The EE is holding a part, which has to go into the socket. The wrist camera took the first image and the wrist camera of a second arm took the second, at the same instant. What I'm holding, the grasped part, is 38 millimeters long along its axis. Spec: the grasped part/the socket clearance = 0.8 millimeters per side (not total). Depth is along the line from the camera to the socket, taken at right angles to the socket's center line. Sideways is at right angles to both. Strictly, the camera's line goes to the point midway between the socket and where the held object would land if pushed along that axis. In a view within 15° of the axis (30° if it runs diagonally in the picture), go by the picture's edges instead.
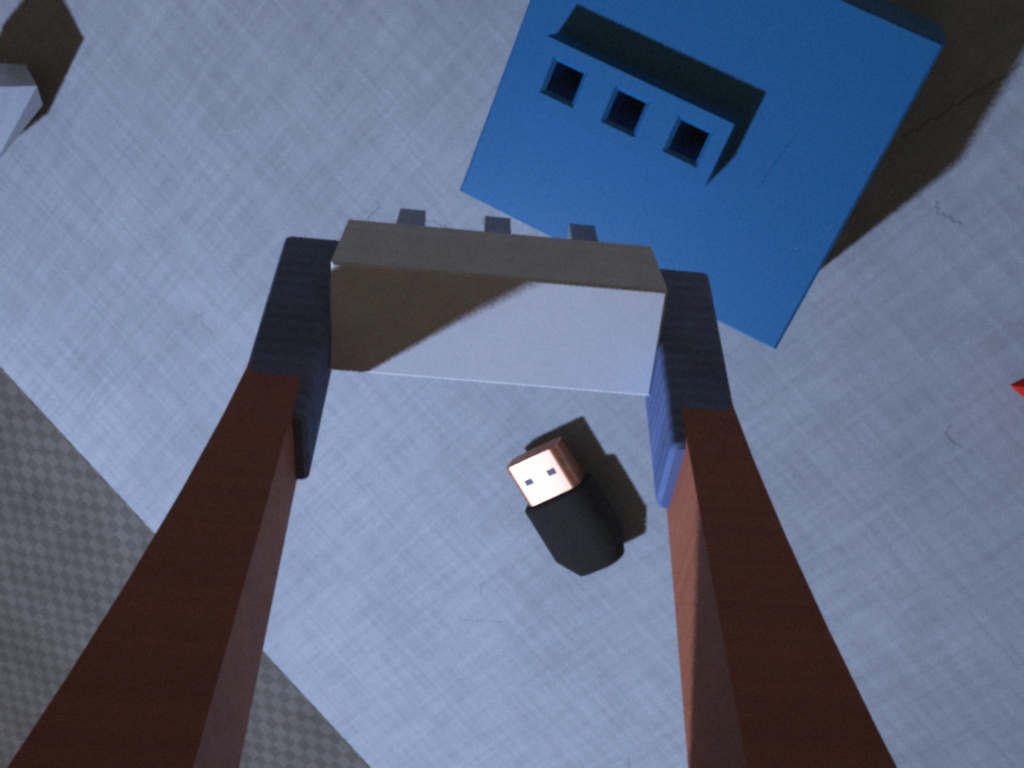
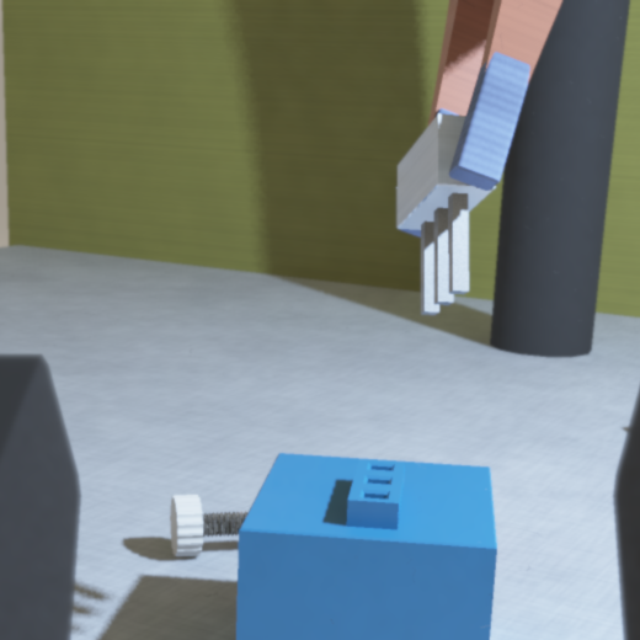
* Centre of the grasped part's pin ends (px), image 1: (496, 229)
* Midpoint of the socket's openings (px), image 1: (625, 111)
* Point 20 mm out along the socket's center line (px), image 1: (593, 128)
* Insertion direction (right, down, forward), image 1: [0.34, -0.35, 0.88]
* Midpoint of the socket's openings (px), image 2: (378, 479)
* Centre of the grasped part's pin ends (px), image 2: (443, 303)
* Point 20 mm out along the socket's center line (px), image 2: (382, 399)
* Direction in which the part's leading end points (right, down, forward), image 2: [0.00, 1.00, -0.07]
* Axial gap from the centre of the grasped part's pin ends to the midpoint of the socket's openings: 44 mm
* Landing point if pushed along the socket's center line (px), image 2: (431, 486)
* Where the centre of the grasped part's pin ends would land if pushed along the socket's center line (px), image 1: (583, 173)
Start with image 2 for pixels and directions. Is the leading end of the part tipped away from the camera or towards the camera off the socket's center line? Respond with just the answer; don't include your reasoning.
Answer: Towards
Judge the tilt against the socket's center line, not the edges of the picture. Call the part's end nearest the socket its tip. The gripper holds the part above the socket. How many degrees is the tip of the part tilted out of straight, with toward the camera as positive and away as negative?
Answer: +20°
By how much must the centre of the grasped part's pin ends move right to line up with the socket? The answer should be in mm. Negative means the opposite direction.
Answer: -13
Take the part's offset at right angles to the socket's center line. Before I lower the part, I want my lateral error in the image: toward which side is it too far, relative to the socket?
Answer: The right.
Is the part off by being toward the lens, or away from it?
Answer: Toward the lens, 3 mm.
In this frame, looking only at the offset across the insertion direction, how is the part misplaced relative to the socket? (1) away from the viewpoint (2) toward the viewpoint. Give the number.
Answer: 2
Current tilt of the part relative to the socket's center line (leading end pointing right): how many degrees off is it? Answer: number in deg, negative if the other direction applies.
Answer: 3
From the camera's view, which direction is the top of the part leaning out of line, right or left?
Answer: Left
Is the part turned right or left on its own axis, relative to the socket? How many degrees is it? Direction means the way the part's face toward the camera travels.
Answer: Right, 16 degrees
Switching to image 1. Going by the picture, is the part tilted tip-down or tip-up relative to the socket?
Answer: tip-up
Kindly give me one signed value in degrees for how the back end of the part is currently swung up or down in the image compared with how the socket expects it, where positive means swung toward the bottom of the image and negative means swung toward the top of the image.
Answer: +14°
